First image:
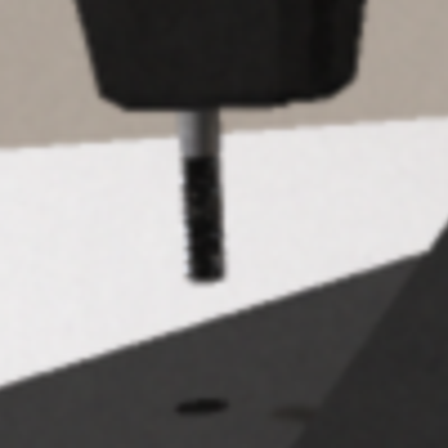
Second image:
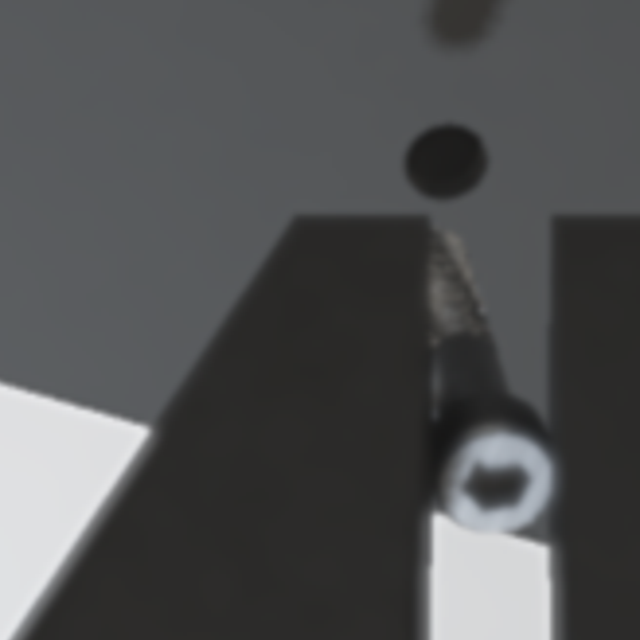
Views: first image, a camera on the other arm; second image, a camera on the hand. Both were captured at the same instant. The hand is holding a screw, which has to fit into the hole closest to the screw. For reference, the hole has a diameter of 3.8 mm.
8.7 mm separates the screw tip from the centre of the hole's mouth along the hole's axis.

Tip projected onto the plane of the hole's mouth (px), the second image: (402, 161)
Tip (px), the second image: (430, 258)
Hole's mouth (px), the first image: (201, 406)
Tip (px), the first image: (205, 279)
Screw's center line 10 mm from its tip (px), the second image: (465, 375)
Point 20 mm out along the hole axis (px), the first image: (179, 125)
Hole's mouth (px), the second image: (446, 162)
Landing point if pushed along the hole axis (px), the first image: (215, 399)

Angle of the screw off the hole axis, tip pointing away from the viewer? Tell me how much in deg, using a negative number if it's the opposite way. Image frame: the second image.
2

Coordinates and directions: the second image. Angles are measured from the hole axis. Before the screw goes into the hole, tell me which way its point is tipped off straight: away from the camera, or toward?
Away

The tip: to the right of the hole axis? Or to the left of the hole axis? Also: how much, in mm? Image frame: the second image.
1.8 mm left

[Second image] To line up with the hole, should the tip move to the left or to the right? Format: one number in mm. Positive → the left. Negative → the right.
-1.8
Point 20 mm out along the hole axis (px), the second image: (520, 402)

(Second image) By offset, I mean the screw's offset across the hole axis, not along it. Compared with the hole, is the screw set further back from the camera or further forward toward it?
Further forward

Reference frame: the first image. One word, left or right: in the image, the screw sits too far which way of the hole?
right

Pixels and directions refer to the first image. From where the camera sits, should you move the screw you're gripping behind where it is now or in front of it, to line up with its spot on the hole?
In front

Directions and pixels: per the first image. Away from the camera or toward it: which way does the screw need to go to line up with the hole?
toward
